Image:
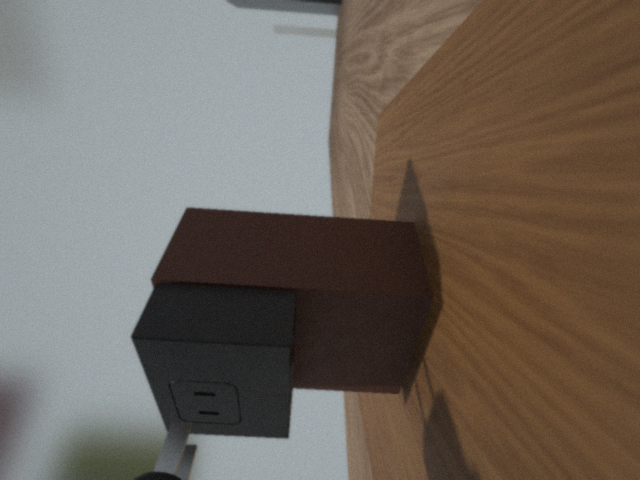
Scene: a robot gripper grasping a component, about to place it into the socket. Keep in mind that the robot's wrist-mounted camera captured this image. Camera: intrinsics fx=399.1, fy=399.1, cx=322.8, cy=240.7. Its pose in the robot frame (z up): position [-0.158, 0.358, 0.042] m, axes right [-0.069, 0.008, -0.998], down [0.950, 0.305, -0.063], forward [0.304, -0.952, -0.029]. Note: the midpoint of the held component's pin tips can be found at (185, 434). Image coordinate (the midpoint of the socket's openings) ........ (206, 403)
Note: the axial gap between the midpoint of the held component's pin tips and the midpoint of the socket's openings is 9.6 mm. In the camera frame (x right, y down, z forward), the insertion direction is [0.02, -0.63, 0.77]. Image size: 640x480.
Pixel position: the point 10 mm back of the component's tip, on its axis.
(175, 464)
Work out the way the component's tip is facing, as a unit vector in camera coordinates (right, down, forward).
[0.01, -0.54, 0.84]
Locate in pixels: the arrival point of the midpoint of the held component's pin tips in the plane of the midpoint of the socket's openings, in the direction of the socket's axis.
(193, 406)
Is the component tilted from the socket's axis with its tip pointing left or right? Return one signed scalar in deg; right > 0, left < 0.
2
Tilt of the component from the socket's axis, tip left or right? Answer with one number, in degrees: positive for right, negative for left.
2
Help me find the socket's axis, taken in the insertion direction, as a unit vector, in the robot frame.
[-0.37, -0.93, 0.00]
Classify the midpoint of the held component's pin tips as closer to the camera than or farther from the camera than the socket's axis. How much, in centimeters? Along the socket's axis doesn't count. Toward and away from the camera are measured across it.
farther, 0.35 cm
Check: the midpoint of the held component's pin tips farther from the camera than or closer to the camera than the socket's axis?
farther
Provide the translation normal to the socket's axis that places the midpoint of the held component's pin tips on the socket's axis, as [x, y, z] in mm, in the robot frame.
[-2.1, 0.8, -5.0]
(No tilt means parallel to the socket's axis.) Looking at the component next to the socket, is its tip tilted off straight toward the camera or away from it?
Its tip is tilted off away from the camera.
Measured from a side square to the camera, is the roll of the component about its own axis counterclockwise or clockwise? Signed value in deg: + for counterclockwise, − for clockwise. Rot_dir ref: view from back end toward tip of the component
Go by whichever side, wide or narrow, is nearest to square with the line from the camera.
19
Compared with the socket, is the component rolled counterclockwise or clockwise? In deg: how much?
counterclockwise, 2 degrees
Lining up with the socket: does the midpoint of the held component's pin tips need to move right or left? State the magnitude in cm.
right, 0.43 cm
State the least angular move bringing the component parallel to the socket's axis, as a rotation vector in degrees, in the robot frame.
[0, 0, -7]
